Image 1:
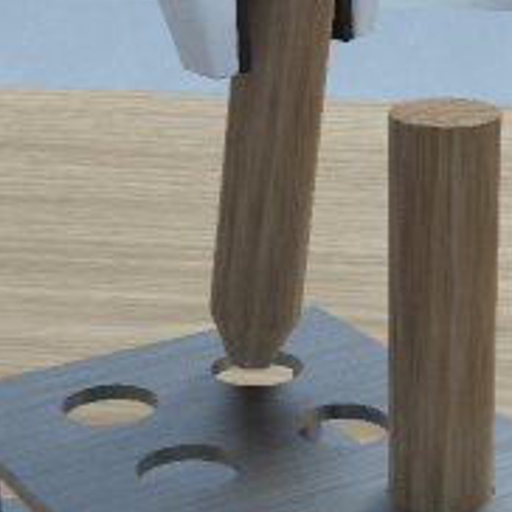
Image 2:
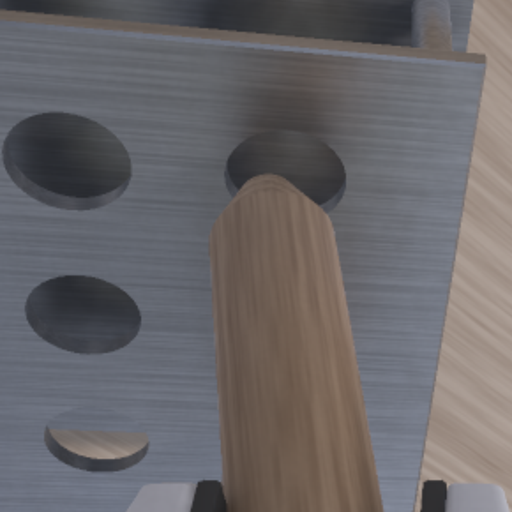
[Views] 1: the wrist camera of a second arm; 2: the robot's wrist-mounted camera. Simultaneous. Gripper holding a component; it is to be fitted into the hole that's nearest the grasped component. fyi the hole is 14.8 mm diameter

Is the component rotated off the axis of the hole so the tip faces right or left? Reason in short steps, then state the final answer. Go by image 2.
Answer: Tip at (267, 195)
30 mm back along its center line: (288, 372)
If it were straight, that would be at (244, 376)
The difference has a component of 43.2 px right
At about 9.79 px/mm, that's 43.2 / 9.79 = 4.4 mm
Its tail end leans asin(4.4 / 30) = 8° that way, so its tip points left
Answer: left
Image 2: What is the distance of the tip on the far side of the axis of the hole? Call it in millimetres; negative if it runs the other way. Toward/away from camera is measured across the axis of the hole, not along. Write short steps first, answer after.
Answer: Image 2: tip at (267, 195), hole at (285, 178)
Image 1: tip at (250, 363), hole at (257, 367)
Let g be the gap along the axis, d the offset away from image 2's camera, and s the offset to the right in image 2
s ≈ -2.0 mm
In image 2 it looks 2.3 mm out along the axis: 0.62 g + 0.78 d + 0.01 s = 2.3
In image 1 it looks 0.6 mm out along the axis: 0.92 g - 0.36 d + 0.17 s = 0.6
Solving: g = 1.7 mm, d = 1.6 mm
Answer: +1.6
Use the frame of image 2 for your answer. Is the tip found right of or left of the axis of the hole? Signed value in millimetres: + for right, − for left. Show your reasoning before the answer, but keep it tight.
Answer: Tip at (267, 195), hole at (285, 178)
Gap along the axis ≈ 1.6 mm
Pushed straight in, it lands at (268, 186)
Its miss has a component of 16.7 px left
Scale that way ≈ 8.28 px/mm
Offset = 16.7 / 8.28 = 2.0 mm
Answer: -2.0
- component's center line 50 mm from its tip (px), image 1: (281, 51)
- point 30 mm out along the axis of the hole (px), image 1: (252, 189)
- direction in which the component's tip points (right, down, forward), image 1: [-0.12, 0.96, 0.27]
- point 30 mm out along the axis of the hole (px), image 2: (266, 355)
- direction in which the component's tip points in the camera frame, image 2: [-0.23, -0.64, 0.73]
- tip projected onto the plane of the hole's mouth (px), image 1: (250, 373)
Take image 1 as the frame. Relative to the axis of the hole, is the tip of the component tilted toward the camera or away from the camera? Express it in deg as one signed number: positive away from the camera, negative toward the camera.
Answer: -5
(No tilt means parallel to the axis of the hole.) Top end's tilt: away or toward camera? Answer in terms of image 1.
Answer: away
